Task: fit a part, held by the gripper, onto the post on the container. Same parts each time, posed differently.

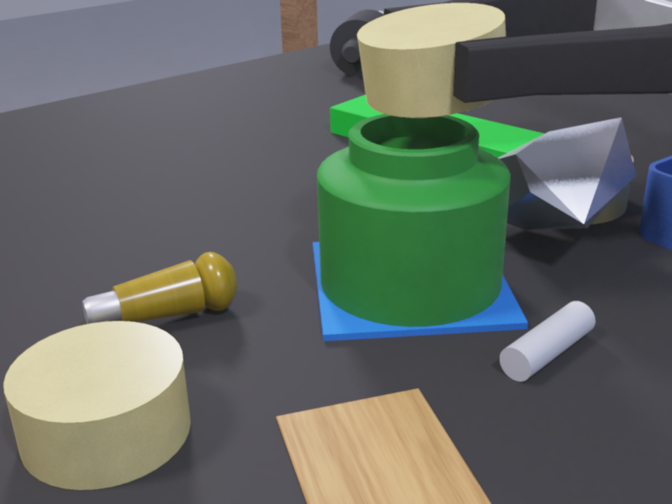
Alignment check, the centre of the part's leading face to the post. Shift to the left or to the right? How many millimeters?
left, 8.9 mm

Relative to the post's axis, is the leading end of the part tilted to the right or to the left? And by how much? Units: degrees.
right, 7°

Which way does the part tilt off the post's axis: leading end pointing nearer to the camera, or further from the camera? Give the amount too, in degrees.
further, 4°
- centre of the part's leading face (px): (436, 90)
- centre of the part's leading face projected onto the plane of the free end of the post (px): (435, 127)
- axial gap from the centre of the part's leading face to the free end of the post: 16.0 mm

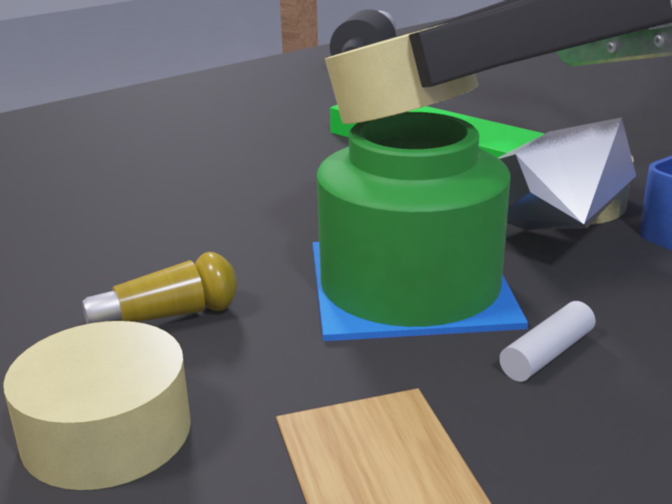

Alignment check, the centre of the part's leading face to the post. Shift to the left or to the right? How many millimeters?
right, 1.9 mm

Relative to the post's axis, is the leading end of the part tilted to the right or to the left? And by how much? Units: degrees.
right, 16°

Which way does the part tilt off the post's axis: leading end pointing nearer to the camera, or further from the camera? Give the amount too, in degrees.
nearer, 12°
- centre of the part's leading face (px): (409, 104)
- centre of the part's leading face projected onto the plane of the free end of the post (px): (409, 126)
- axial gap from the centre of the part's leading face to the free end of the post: 9.7 mm

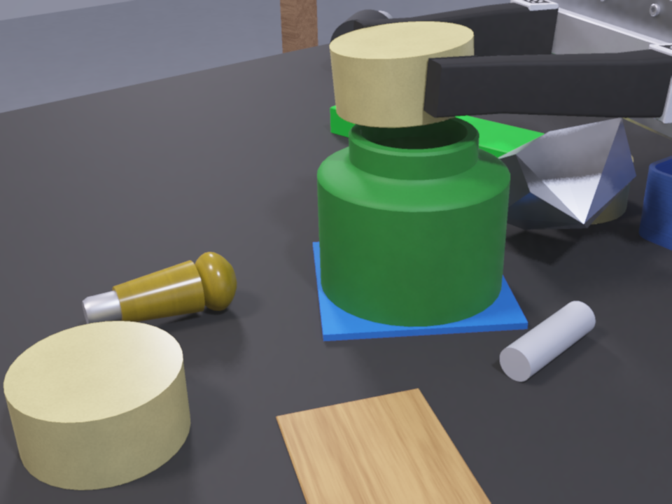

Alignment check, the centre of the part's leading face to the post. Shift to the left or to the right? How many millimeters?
right, 3.8 mm

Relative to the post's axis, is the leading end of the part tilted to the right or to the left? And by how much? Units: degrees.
right, 4°

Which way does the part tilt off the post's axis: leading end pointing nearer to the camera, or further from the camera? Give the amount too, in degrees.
further, 1°
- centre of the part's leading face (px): (405, 103)
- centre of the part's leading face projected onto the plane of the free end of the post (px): (404, 124)
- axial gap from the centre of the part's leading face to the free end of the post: 9.1 mm

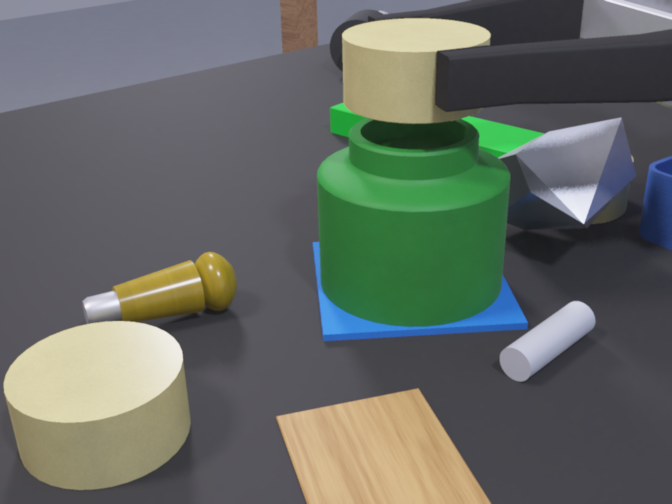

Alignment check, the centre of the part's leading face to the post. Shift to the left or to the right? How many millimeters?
0.0 mm

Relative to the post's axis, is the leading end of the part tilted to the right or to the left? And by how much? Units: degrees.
0°

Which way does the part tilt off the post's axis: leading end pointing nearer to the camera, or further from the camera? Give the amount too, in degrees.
0°
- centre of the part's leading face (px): (414, 101)
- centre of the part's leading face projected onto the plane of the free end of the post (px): (413, 130)
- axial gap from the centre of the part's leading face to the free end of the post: 12.7 mm

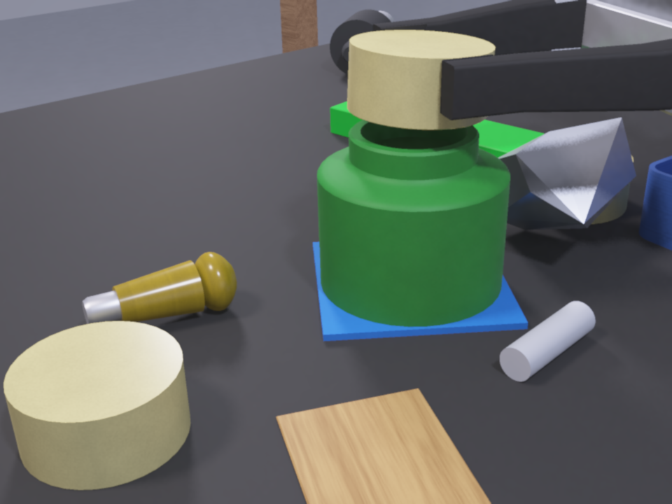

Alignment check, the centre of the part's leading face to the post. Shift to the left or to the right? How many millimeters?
left, 1.2 mm

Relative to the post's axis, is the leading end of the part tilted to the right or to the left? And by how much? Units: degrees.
left, 3°

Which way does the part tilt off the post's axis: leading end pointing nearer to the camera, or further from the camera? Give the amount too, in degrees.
nearer, 3°
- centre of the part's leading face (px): (416, 109)
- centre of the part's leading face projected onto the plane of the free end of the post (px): (416, 129)
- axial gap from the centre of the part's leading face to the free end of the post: 8.3 mm

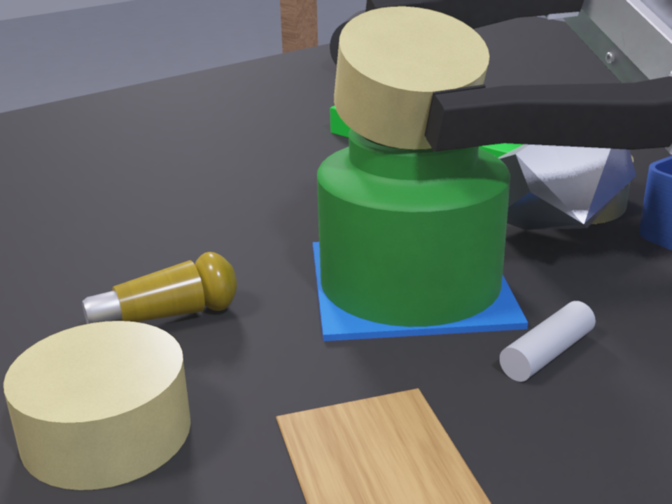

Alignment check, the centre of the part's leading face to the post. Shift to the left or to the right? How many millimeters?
right, 3.9 mm

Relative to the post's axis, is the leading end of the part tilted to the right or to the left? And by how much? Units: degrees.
left, 7°

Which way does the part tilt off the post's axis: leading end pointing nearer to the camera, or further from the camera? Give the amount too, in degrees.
further, 19°
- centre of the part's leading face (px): (404, 104)
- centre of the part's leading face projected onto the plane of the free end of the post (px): (404, 131)
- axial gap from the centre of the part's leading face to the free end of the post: 11.7 mm

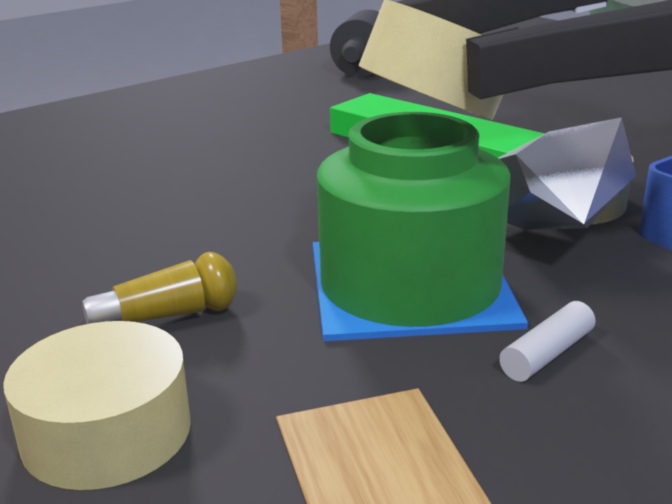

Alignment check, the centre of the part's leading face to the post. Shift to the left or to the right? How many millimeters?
left, 4.4 mm

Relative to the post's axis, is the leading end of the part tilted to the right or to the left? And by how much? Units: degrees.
left, 21°

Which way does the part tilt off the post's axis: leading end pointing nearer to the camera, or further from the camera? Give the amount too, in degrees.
nearer, 15°
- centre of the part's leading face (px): (425, 92)
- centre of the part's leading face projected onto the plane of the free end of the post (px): (424, 132)
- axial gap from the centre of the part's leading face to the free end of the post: 16.9 mm

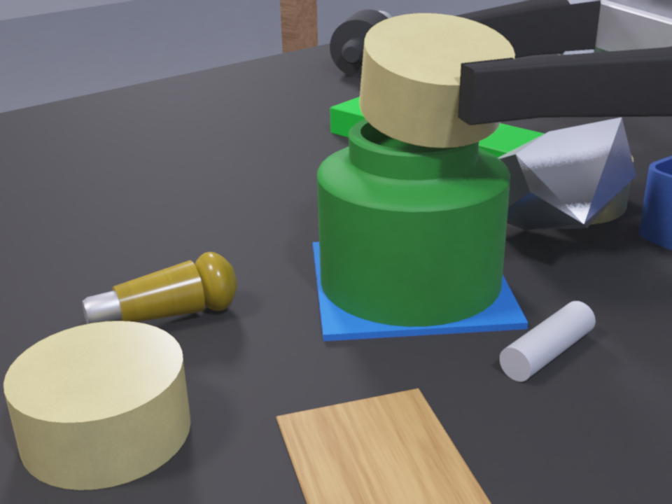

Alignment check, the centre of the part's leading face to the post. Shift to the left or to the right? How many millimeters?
left, 6.6 mm

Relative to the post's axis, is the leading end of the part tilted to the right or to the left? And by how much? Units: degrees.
left, 6°

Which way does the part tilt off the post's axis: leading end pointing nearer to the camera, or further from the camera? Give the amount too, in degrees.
further, 14°
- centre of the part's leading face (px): (430, 107)
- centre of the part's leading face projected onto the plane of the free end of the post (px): (429, 132)
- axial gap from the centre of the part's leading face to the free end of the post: 10.4 mm
